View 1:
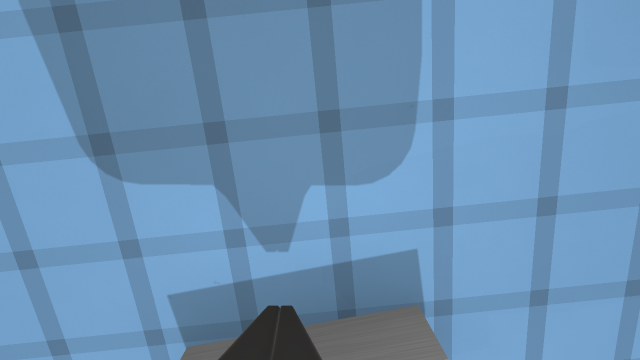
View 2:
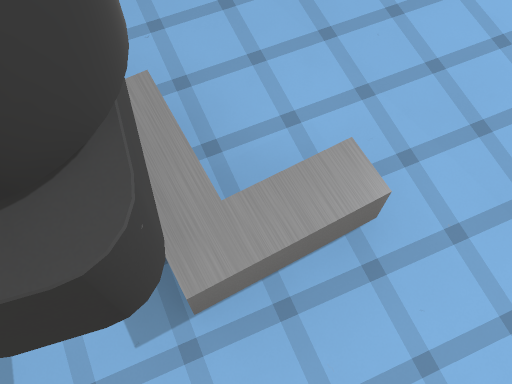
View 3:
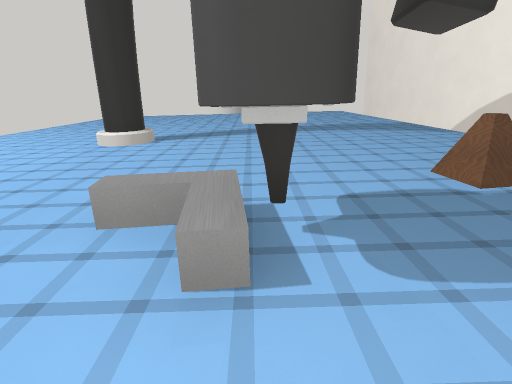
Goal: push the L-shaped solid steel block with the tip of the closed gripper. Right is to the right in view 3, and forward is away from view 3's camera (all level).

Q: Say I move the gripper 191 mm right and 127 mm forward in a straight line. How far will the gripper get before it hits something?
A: About 185 mm
